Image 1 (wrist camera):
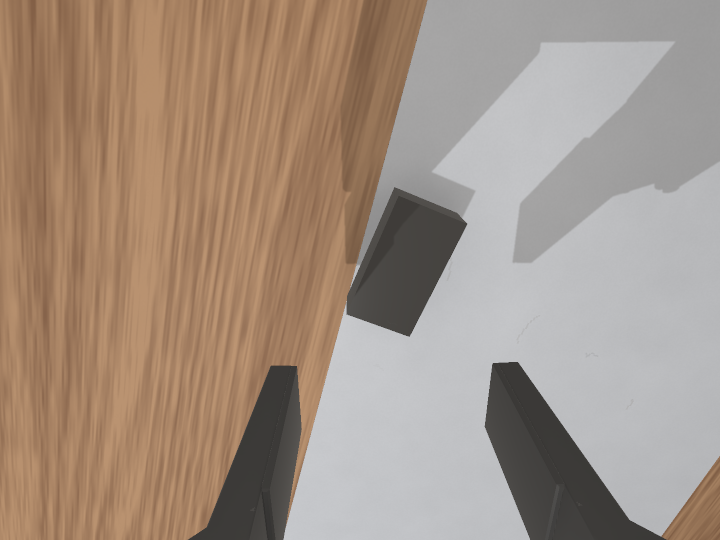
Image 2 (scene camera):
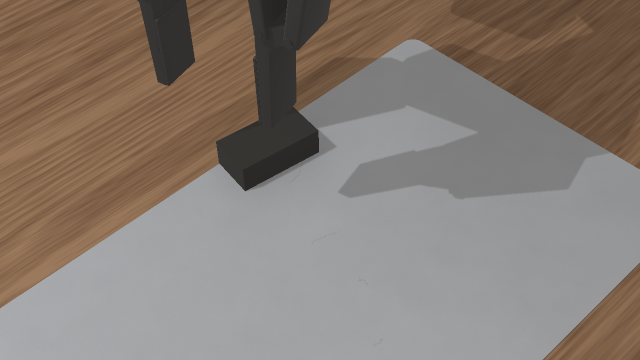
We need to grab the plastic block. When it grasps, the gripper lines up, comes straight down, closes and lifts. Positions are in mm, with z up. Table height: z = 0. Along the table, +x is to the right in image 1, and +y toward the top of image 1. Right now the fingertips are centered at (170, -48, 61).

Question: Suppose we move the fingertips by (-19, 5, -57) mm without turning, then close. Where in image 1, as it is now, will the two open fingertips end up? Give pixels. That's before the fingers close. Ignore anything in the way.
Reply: (268, 298) and (400, 296)

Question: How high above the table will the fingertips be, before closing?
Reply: 4 mm

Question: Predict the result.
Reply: A finger hits the plastic block on the way in.

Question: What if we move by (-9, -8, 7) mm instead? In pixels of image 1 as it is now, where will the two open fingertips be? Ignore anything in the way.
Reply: (265, 437) and (460, 434)

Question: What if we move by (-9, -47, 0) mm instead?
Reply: (279, 517) and (444, 514)

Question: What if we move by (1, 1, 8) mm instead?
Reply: (299, 412) and (500, 409)

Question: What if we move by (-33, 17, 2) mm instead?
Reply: (172, 351) and (373, 348)
